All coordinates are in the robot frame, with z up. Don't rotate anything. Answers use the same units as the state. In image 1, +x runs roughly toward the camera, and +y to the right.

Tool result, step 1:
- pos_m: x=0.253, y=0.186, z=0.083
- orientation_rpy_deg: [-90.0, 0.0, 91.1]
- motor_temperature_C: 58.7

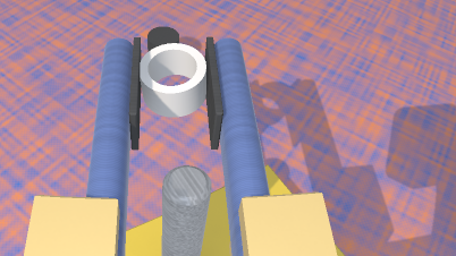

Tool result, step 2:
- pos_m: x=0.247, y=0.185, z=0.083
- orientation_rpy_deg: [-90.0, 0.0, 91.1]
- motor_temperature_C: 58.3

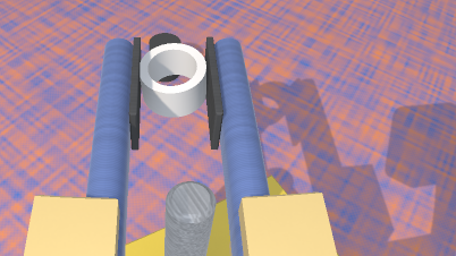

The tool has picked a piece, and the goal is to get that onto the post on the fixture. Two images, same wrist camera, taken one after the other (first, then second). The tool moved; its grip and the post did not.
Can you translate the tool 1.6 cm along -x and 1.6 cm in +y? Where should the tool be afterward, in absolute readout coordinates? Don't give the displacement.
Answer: x=0.231, y=0.201, z=0.083
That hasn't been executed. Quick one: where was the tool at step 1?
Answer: x=0.253, y=0.186, z=0.083
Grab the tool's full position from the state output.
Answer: x=0.247, y=0.185, z=0.083
